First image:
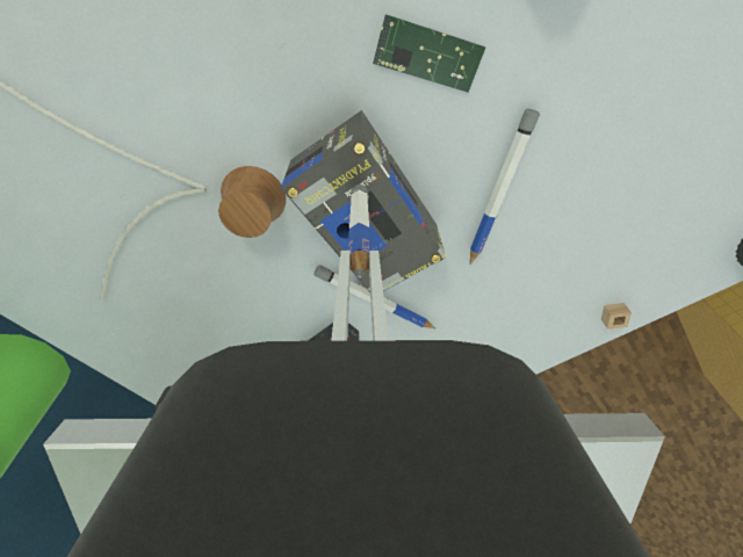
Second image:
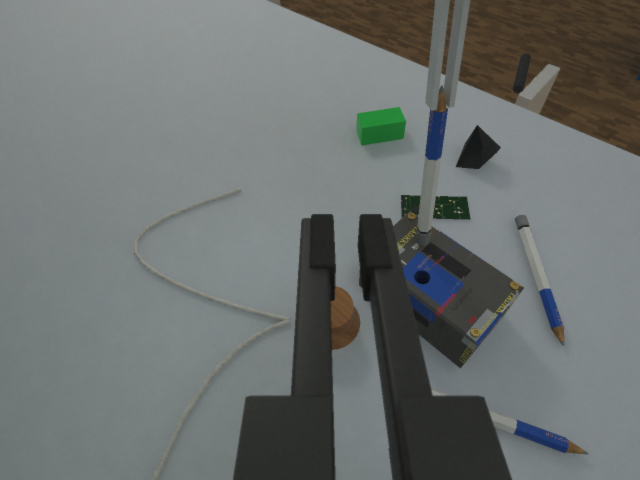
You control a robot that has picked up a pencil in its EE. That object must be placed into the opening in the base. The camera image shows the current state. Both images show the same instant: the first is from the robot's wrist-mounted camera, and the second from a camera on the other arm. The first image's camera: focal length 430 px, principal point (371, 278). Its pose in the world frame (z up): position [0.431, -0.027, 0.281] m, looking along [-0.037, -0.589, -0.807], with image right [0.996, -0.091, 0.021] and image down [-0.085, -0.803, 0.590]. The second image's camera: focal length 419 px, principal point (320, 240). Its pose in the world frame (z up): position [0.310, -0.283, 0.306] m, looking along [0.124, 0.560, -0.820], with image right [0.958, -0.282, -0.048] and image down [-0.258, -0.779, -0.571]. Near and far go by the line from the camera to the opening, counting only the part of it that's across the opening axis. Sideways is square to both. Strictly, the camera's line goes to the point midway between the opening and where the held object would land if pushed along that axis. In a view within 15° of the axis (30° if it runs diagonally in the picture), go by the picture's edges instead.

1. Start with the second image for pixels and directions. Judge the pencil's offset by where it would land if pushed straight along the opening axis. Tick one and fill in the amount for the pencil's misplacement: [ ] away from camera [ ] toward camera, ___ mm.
Away from camera, 27.8 mm
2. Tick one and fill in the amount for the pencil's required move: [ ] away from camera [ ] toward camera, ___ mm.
Toward camera, 27.8 mm
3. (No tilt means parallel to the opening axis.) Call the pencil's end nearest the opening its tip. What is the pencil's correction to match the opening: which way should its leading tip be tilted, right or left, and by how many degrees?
Left, 5.7 degrees
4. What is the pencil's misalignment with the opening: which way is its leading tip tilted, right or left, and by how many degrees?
Right, 5.7 degrees
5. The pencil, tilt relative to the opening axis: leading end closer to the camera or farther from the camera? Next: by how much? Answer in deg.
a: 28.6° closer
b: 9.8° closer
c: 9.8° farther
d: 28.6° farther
b
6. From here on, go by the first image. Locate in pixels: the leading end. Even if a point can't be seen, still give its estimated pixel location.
(359, 192)
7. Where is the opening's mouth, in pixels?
(345, 230)
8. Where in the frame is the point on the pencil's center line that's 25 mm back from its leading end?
(359, 203)
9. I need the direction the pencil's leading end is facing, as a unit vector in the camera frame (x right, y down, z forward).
[-0.03, -0.42, 0.91]
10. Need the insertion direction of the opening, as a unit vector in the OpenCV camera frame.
[-0.02, -0.59, 0.81]
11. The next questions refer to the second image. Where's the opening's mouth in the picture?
(422, 277)
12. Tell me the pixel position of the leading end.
(422, 241)
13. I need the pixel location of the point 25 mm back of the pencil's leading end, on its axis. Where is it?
(425, 215)
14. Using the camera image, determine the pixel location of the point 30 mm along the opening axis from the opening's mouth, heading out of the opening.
(429, 253)
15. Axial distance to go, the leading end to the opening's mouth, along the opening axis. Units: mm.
2.5 mm
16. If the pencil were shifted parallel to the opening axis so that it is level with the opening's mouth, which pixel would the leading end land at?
(422, 243)
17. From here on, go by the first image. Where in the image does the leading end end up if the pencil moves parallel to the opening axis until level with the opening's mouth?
(359, 190)
